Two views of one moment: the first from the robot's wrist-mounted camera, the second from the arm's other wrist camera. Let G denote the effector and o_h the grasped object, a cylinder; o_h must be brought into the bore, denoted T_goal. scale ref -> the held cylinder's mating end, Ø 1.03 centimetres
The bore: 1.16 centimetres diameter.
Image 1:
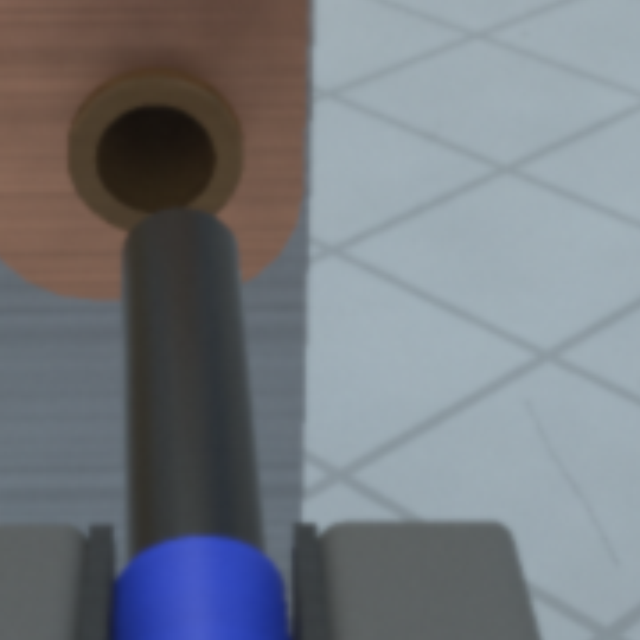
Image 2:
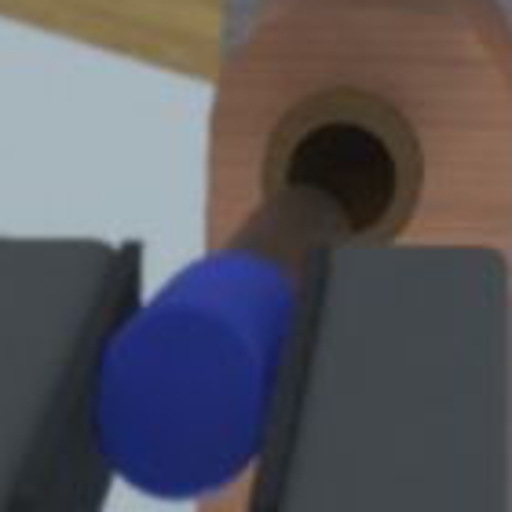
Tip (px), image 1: [180, 255]
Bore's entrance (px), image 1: [155, 159]
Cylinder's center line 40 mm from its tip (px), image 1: [199, 610]
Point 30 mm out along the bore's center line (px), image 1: [152, 320]
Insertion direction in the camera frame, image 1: [-0.04, -0.41, 0.91]
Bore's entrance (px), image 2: [340, 179]
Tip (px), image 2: [297, 243]
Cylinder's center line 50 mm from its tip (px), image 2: [199, 376]
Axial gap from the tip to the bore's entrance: 18.9 mm
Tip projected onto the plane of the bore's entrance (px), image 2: [319, 177]
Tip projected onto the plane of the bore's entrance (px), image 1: [179, 160]
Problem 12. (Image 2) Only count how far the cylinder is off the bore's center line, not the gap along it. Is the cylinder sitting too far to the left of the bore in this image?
Yes
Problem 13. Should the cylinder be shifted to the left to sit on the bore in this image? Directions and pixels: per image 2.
No
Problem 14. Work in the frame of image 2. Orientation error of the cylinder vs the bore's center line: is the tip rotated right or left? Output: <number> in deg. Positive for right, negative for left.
4
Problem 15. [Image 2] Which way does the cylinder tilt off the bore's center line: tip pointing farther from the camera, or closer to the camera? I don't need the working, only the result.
Farther
